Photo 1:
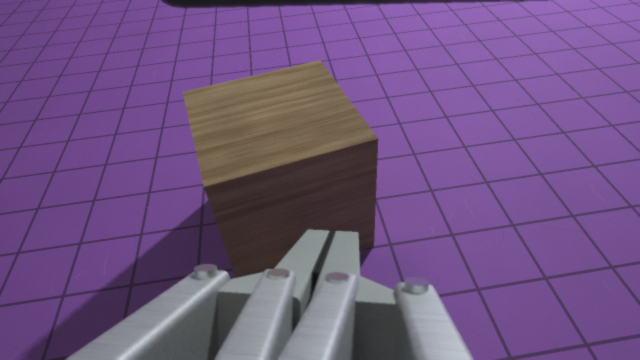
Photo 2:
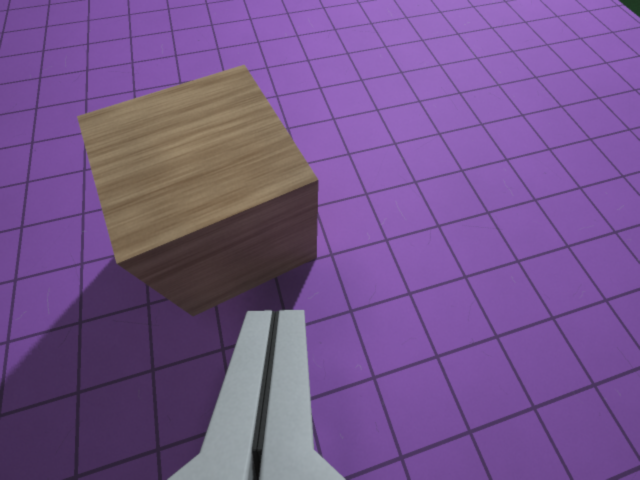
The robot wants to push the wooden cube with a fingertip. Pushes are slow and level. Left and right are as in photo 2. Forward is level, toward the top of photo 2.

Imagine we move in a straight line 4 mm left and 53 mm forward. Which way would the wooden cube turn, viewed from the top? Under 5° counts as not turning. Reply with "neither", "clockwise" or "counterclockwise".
counterclockwise
